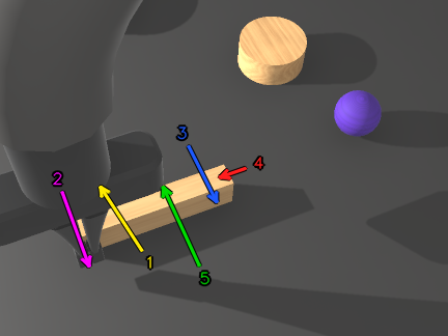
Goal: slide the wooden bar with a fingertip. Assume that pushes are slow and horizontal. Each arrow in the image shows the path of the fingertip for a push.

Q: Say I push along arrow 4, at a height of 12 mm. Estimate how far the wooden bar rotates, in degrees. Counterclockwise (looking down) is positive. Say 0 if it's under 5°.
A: 0
